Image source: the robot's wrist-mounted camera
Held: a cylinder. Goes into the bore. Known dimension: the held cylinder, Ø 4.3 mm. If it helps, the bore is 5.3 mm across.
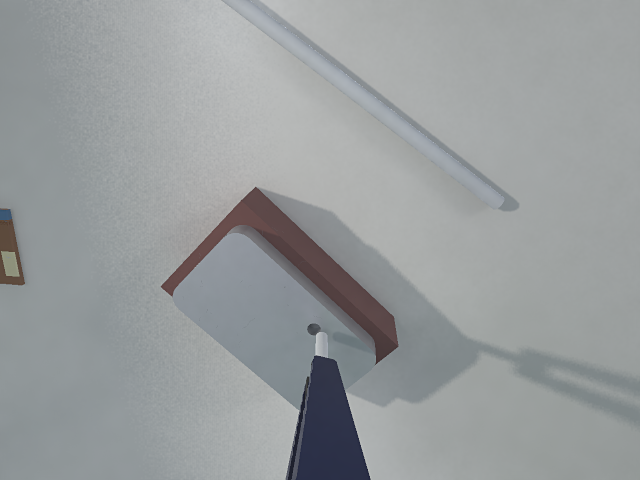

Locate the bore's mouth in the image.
x=314, y=329
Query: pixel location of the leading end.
x=321, y=336
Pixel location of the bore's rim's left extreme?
x=307, y=328
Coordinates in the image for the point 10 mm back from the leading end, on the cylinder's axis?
x=321, y=352
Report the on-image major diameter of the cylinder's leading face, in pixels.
12 px
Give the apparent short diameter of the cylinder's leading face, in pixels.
10 px
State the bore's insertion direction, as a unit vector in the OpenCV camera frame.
[0.09, -0.33, 0.94]
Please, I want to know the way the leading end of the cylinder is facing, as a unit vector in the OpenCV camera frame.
[0.00, -0.32, 0.95]
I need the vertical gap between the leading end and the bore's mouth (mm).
4.0 mm
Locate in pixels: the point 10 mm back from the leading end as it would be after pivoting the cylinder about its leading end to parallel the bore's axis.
x=319, y=352
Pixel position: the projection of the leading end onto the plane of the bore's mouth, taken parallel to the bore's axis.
x=322, y=331
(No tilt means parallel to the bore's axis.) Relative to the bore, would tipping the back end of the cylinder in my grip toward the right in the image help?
No
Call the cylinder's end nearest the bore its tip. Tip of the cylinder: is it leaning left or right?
Left.
